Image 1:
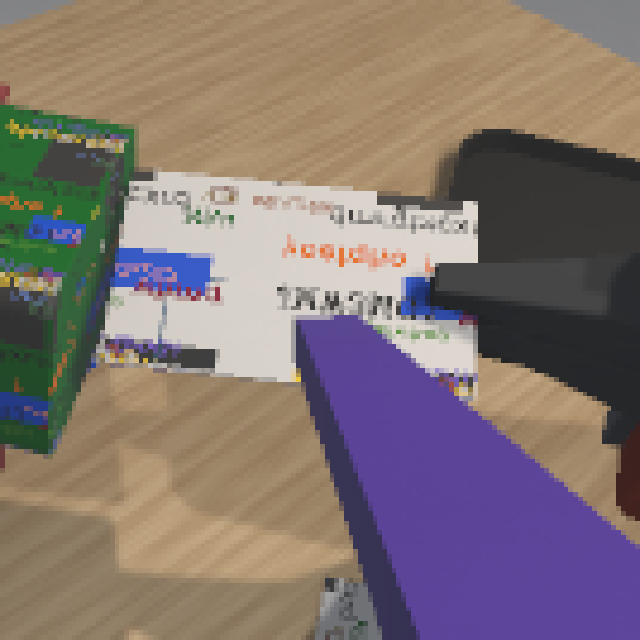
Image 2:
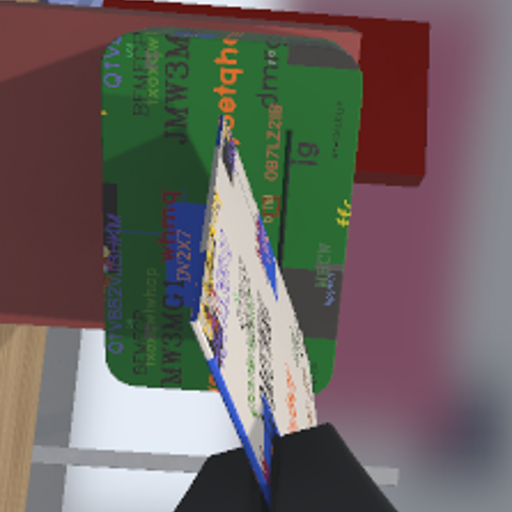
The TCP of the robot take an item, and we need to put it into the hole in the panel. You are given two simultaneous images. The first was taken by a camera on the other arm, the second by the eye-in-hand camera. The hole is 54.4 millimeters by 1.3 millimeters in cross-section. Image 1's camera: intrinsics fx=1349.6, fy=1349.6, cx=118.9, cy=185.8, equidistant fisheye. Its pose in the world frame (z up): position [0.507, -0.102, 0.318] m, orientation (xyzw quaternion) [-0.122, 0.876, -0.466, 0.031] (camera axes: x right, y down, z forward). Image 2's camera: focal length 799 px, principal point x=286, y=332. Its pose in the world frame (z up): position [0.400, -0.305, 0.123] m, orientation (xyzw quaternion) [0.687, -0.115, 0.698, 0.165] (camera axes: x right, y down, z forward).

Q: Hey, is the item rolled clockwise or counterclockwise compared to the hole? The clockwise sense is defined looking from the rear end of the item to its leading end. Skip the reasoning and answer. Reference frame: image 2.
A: counterclockwise
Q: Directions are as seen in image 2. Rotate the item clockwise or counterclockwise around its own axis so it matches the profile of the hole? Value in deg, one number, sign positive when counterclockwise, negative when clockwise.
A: -22.0
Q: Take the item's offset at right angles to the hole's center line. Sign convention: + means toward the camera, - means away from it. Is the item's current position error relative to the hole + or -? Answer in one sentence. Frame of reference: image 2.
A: The error is +.
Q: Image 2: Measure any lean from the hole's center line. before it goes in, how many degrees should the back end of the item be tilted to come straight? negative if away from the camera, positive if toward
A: +5.1°
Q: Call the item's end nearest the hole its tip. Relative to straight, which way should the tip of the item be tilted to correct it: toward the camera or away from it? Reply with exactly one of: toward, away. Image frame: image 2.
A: away
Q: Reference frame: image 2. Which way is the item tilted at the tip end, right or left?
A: Left
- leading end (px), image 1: x=115, y=261
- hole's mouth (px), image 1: x=103, y=234
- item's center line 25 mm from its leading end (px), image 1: x=220, y=272
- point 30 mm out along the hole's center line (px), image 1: x=225, y=259
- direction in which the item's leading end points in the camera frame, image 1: [-0.99, -0.10, 0.12]
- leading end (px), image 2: x=266, y=240
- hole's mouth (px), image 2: x=280, y=259
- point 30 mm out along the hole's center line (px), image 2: x=278, y=310
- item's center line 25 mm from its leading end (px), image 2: x=269, y=292
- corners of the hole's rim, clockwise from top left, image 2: x=286, y=134, x=292, y=135, x=274, y=369, x=269, y=369
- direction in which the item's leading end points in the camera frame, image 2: [-0.04, -0.47, 0.88]
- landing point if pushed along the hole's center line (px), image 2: x=267, y=234
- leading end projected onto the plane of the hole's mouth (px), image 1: x=97, y=257
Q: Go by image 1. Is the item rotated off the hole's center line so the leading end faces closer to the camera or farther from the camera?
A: closer
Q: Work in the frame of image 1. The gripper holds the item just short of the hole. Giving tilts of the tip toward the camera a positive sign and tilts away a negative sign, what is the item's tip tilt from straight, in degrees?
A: +2.3°
